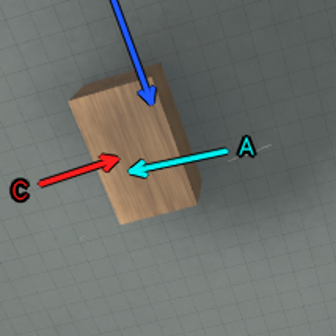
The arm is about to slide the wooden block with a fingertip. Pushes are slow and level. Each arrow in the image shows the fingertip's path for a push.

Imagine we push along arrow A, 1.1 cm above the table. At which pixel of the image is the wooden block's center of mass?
[140, 144]

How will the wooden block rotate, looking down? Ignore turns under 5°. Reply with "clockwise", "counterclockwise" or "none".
clockwise
